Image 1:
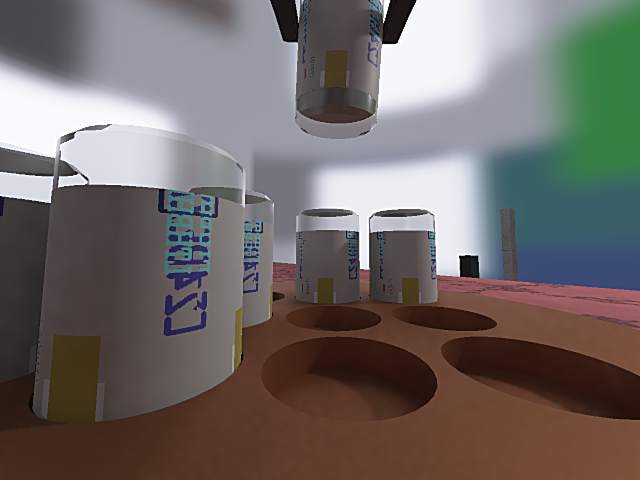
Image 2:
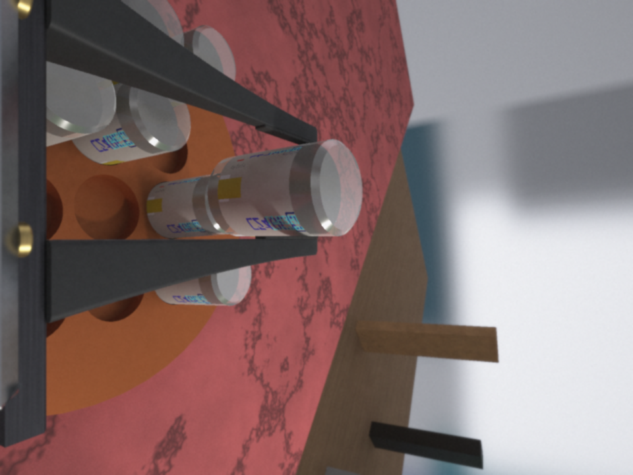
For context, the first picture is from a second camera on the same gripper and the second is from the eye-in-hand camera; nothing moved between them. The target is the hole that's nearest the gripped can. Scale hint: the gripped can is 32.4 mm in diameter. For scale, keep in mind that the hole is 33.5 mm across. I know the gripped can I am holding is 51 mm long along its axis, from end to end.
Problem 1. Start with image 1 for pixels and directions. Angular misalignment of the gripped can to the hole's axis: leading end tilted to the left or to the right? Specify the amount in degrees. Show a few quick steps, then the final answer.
Leading end at x=335, y=128
30 mm back along its center line: x=339, y=49
If it were straight, that would be at x=334, y=57
The difference has a component of 4.4 px to the right
At about 2.5 px/mm, that's 4.4 / 2.5 = 1.8 mm
Its tail end leans asin(1.8 / 30) = 3° that way, so its leading end points to the left
So: 3° left
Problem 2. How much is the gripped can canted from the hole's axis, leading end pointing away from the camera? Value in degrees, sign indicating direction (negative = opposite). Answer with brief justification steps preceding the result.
Leading end at x=335, y=128
30 mm back along its center line: x=339, y=49
If it were straight, that would be at x=334, y=57
The difference has a component of 8.1 px nearer to the camera
At about 1.97 px/mm, that's 8.1 / 1.97 = 4.1 mm
Its tail end leans asin(4.1 / 30) = 8° that way, so its leading end points further from the camera
So: 8
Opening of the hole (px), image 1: x=332, y=316
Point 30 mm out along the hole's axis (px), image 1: x=332, y=231
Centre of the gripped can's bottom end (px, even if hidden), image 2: x=235, y=197
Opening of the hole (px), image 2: x=109, y=209
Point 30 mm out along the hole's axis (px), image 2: x=152, y=203
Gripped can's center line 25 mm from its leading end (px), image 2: x=282, y=193
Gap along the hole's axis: 72.2 mm
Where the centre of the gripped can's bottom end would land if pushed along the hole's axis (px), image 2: x=120, y=212
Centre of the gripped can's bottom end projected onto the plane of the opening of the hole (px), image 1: x=335, y=312
